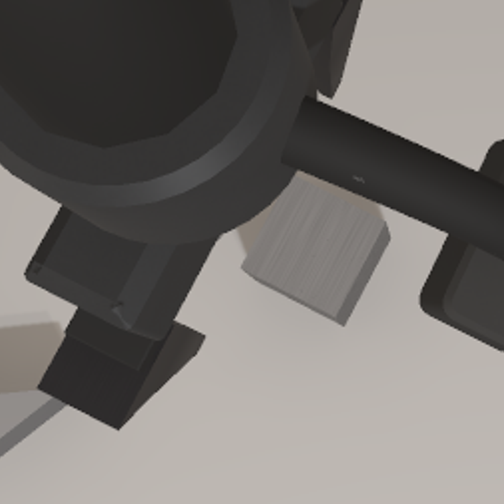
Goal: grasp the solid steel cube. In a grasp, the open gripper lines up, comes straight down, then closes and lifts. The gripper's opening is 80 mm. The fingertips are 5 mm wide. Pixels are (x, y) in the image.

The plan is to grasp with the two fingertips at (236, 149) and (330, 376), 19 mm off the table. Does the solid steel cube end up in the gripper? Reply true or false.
false
